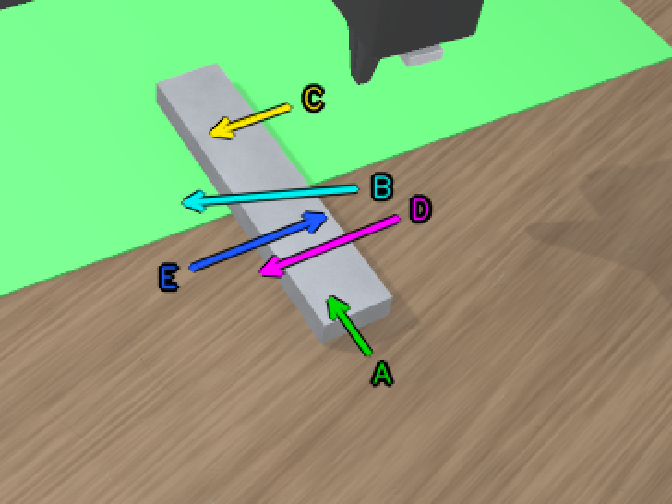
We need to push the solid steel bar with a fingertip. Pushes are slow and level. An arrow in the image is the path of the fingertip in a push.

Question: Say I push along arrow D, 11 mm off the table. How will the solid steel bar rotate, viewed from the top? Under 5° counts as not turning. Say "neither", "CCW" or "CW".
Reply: CW
